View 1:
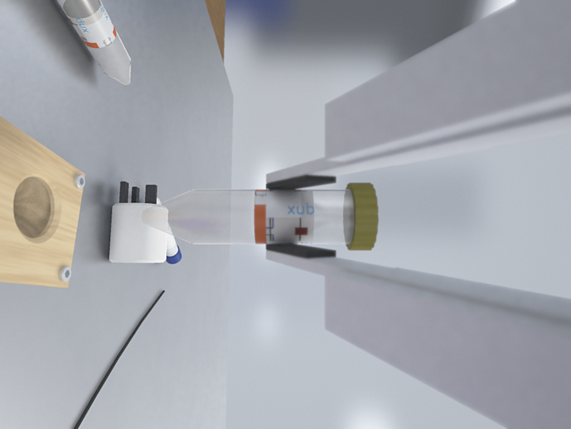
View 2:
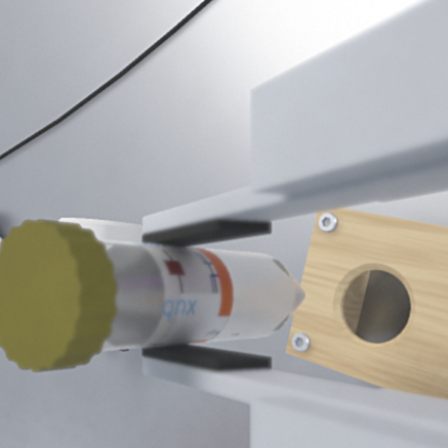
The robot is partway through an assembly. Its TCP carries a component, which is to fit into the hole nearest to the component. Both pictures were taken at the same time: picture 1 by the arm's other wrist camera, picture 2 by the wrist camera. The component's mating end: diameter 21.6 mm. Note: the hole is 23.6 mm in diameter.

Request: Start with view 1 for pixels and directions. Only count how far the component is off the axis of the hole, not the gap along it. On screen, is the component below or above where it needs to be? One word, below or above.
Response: below

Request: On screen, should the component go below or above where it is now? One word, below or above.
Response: above

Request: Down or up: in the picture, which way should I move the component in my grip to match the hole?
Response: up

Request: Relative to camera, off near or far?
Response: Far

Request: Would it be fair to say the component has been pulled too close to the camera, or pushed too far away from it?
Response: pushed

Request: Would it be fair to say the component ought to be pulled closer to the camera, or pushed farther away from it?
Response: pulled
